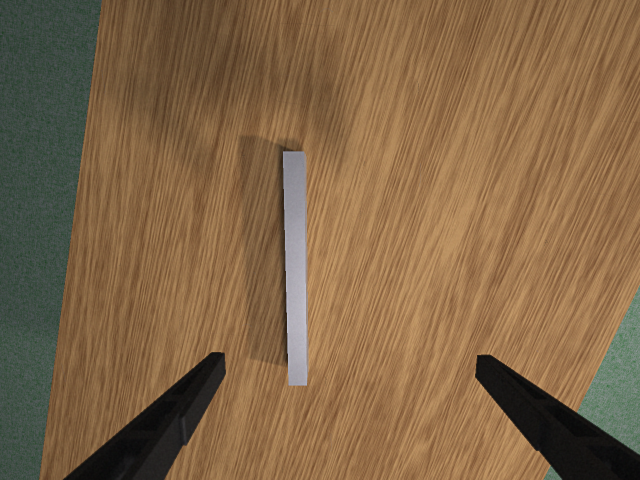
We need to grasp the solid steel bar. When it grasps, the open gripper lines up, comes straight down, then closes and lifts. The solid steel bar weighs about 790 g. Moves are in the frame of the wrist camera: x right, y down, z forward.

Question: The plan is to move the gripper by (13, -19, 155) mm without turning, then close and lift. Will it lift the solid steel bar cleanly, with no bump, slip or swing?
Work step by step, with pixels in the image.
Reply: Open fingertips: (294, 271) and (397, 271)
Their height above the table: 8 mm
Way in: a finger hits the solid steel bar at (291, 281).
Answer: No

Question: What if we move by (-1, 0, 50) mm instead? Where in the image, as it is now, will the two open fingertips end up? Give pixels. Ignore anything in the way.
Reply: (252, 324) and (424, 325)

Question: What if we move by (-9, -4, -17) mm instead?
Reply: (180, 373) and (476, 376)

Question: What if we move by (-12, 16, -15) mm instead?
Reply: (175, 428) and (465, 432)

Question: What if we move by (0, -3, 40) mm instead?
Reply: (250, 325) and (433, 327)

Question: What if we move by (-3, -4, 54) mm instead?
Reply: (251, 316) and (417, 317)

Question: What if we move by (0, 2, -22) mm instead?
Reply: (202, 399) and (514, 403)

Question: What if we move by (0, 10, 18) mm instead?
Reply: (239, 366) and (452, 368)
